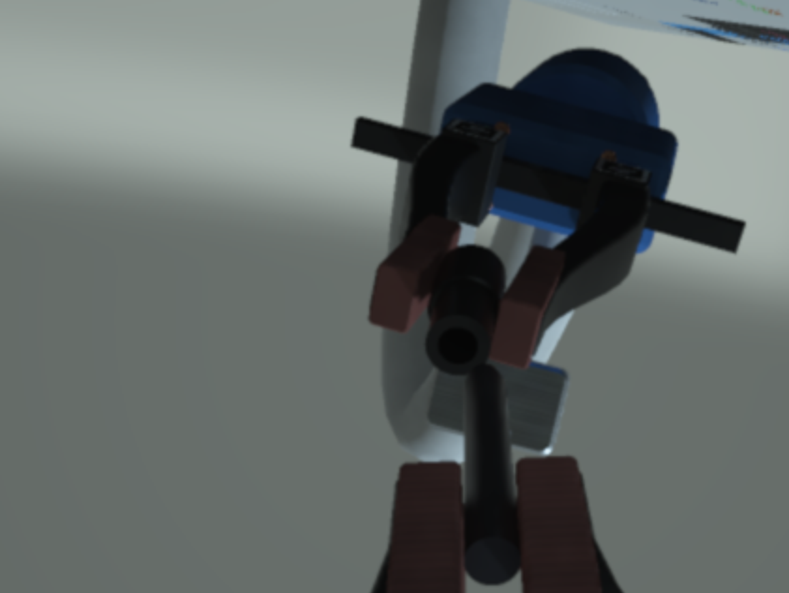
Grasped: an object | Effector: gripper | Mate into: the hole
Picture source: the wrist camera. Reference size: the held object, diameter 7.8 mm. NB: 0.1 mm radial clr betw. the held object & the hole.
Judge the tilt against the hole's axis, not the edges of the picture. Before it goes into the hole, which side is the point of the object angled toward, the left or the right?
It's angled toward the left.
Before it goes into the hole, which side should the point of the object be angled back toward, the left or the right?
It should be angled back toward the right.
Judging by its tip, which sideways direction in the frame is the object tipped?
Left
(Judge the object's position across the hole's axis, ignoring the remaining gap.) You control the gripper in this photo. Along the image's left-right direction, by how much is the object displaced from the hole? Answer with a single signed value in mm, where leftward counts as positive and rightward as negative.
-6 mm
